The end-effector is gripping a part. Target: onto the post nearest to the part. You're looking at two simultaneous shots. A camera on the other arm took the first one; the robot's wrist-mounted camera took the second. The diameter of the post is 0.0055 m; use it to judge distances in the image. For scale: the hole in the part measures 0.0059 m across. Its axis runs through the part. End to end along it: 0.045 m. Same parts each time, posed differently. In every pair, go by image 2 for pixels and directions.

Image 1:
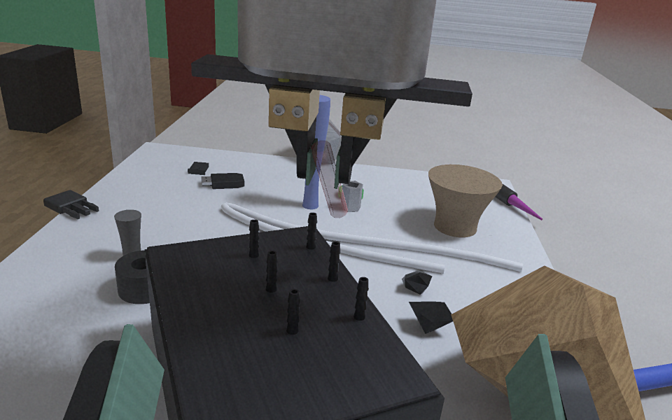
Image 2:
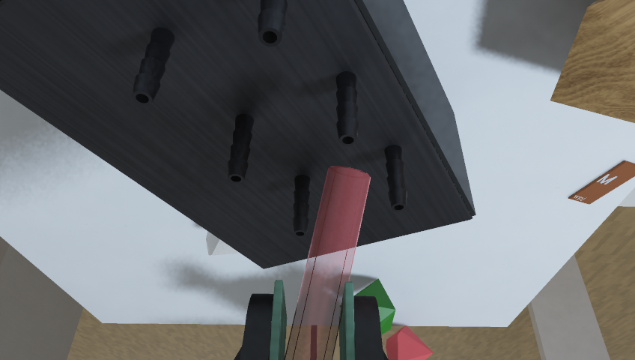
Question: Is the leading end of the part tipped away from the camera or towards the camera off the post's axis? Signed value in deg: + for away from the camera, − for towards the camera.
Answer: -23
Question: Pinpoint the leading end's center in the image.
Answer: (349, 172)

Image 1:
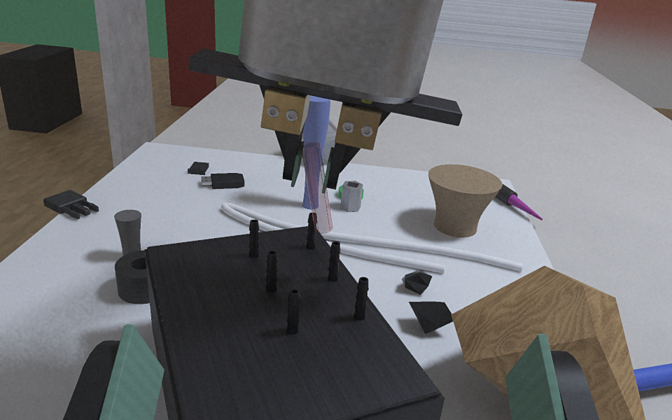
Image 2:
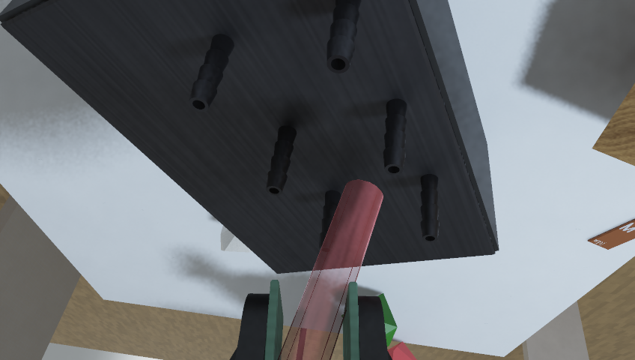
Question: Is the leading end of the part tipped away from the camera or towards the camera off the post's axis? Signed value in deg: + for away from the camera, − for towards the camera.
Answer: 1
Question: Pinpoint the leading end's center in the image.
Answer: (364, 191)

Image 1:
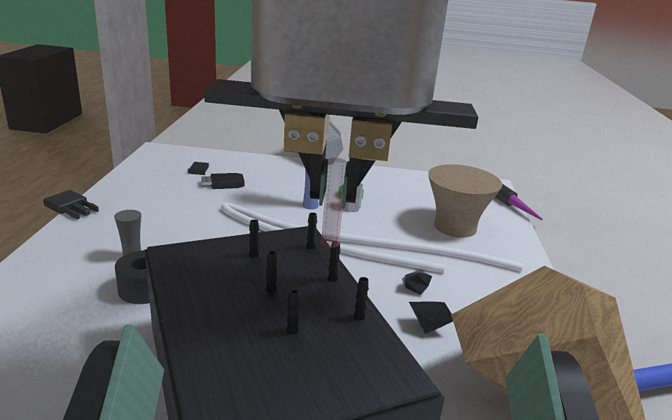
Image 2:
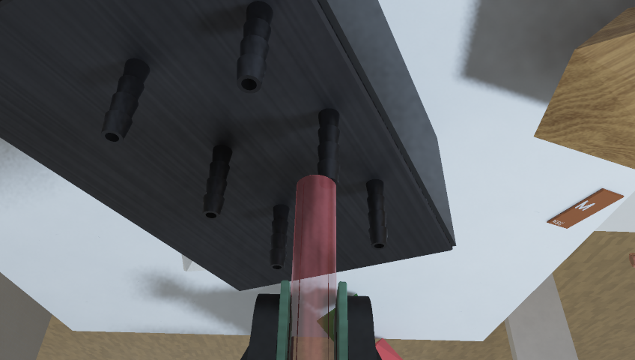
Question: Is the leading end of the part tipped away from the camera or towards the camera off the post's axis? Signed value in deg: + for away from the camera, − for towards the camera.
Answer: 0
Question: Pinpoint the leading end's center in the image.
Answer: (316, 185)
